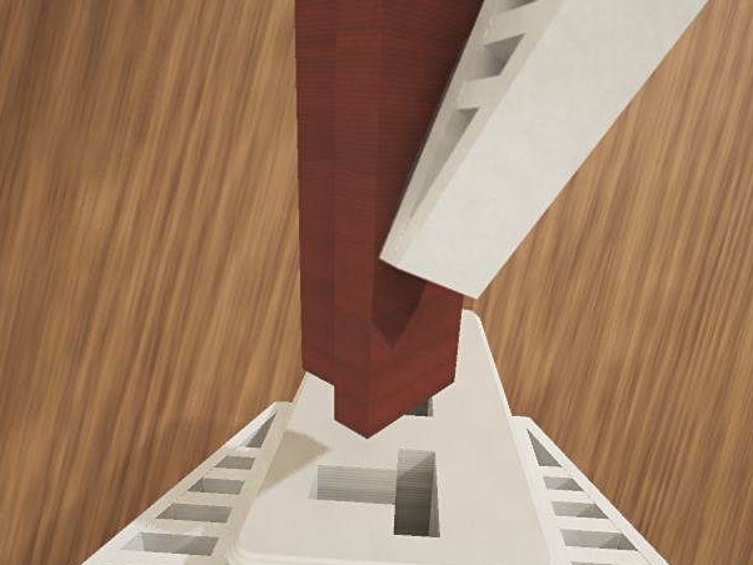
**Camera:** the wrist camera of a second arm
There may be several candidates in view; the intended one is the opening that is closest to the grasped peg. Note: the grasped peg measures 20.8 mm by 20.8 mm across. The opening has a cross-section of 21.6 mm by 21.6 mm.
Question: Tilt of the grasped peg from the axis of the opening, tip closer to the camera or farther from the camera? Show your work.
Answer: Tip at [364, 388]
50 mm back along its center line: [374, 39]
If it were straight, that would be at [373, 41]
The difference has a component of 2.5 px closer to the camera
At about 1.31 px/mm, that's 2.5 / 1.31 = 1.9 mm
Its back end leans asin(1.9 / 50) = 2° that way, so its tip points farther from the camera
Answer: Farther

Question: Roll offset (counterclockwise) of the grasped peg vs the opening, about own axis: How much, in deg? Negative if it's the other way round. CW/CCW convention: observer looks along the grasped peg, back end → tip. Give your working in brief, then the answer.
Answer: Across its tip, its midline runs from [324, 367] to [409, 411]
Matched to the opening, that would run from [306, 384] to [422, 391]
So it's rolled about 37° clockwise
Answer: -37
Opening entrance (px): [375, 485]
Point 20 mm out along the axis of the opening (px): [379, 381]
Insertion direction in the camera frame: [-0.05, 0.94, 0.32]
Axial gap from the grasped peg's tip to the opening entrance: 18.7 mm
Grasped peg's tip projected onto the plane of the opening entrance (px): [361, 484]
